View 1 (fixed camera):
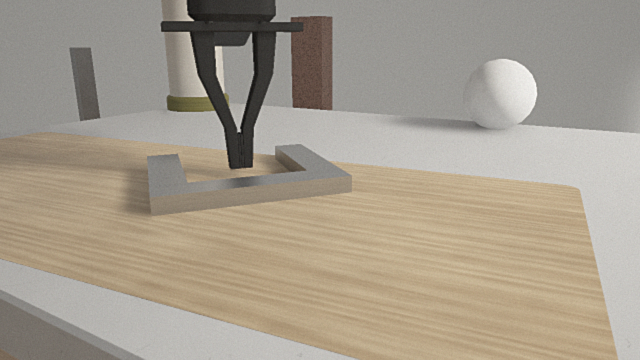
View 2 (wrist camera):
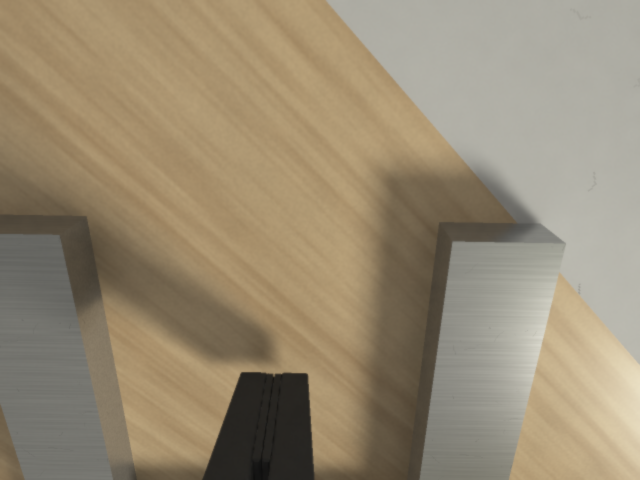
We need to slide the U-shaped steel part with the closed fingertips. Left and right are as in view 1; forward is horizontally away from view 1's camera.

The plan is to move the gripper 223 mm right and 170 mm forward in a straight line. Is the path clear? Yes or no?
No
